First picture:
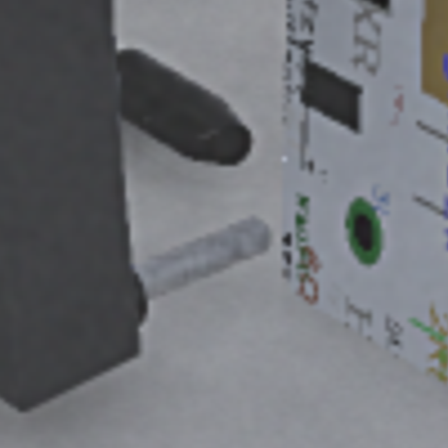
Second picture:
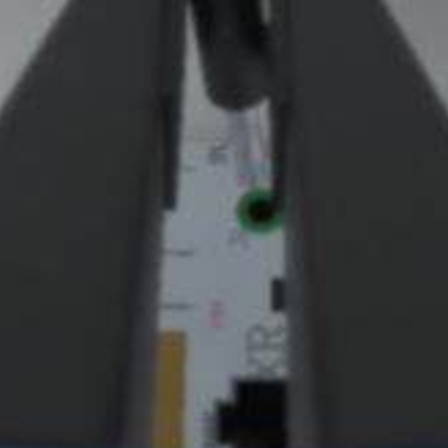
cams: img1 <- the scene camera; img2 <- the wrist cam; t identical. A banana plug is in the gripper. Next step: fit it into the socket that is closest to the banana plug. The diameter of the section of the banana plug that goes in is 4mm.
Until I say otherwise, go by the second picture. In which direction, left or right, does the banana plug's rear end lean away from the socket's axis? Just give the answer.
left

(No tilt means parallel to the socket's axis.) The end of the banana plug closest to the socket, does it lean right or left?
It leans right.

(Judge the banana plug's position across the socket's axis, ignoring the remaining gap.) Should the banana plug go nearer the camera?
No

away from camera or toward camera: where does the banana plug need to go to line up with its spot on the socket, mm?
away from camera, 2.8 mm

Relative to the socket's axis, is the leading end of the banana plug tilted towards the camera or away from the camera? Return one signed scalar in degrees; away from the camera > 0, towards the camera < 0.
-8

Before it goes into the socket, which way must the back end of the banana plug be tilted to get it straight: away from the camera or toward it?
The back end must be tilted 8° toward the camera.
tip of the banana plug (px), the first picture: (262, 232)
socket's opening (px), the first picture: (364, 232)
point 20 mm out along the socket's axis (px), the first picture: (199, 263)
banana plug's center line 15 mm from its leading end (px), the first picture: (147, 280)
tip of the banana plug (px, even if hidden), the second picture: (252, 180)
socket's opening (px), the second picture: (261, 211)
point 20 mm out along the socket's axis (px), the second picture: (266, 136)
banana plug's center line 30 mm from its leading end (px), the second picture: (227, 10)
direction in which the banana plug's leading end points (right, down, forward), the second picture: [0.10, 0.73, 0.68]
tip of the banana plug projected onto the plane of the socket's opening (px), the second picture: (249, 228)
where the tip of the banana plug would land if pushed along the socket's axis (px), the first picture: (373, 211)

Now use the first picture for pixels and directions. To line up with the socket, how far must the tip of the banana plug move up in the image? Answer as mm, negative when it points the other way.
-1.9
